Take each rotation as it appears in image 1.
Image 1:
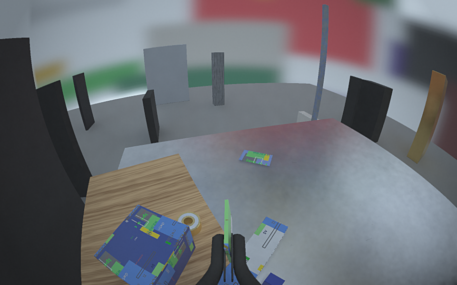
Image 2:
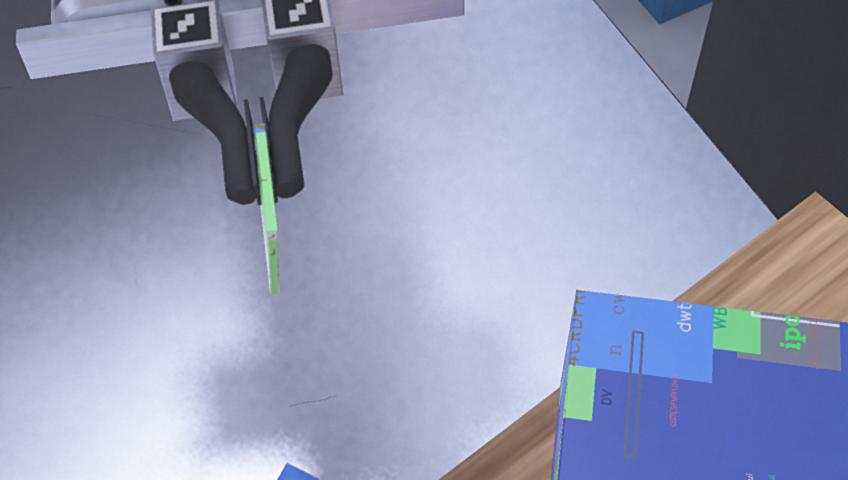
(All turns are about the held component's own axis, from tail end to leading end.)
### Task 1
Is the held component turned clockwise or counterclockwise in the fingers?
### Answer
counterclockwise
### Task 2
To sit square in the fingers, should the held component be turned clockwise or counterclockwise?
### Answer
clockwise
